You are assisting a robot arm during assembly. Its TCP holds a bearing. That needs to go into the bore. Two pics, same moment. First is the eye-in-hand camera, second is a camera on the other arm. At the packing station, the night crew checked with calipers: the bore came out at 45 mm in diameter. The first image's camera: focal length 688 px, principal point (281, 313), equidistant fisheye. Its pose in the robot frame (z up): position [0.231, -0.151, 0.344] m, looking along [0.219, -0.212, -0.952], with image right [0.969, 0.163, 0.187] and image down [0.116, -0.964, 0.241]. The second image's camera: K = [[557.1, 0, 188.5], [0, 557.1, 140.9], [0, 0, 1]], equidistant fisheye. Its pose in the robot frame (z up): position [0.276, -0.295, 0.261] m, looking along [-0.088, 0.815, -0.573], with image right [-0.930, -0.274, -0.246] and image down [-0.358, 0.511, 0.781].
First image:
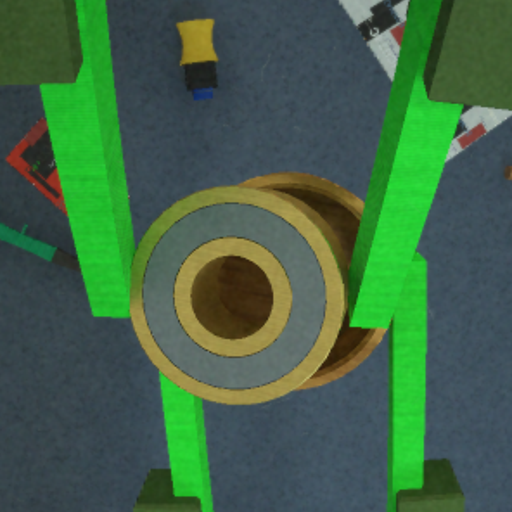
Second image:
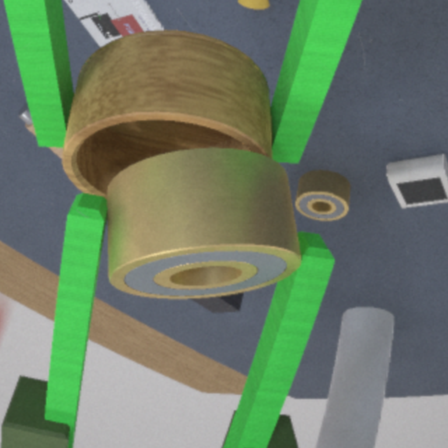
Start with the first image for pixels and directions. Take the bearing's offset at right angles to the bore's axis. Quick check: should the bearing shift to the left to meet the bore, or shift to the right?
It should shift to the right.

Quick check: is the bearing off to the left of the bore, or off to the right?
It's off to the left.

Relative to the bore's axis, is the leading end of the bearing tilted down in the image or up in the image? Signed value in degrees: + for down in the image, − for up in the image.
+3

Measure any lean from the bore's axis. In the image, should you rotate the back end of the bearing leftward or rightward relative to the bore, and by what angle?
Rightward, 8°

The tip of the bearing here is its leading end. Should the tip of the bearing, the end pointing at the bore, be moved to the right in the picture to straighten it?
No

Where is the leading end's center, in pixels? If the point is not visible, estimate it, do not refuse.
(252, 284)

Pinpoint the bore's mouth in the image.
(287, 284)

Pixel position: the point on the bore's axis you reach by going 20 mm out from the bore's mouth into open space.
(286, 301)

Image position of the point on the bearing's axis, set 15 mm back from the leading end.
(238, 293)

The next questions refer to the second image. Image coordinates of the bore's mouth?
(166, 175)

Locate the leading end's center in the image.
(197, 191)

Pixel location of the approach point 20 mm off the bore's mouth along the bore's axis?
(160, 251)

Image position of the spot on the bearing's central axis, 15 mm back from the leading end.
(203, 249)

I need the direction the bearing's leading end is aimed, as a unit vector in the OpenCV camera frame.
[-0.08, -0.87, 0.48]

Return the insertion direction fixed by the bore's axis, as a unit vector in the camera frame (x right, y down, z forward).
[0.05, -0.84, 0.54]

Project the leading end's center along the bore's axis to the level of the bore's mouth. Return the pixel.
(198, 179)

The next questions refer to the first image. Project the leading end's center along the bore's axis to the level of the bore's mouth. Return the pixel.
(253, 282)

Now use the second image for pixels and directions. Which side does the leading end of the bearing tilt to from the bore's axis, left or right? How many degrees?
Left, 7°

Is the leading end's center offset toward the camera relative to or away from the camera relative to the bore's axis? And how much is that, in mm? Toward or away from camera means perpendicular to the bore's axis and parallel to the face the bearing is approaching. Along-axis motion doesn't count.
Away, 1.1 mm

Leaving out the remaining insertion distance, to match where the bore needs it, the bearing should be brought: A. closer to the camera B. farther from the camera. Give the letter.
A
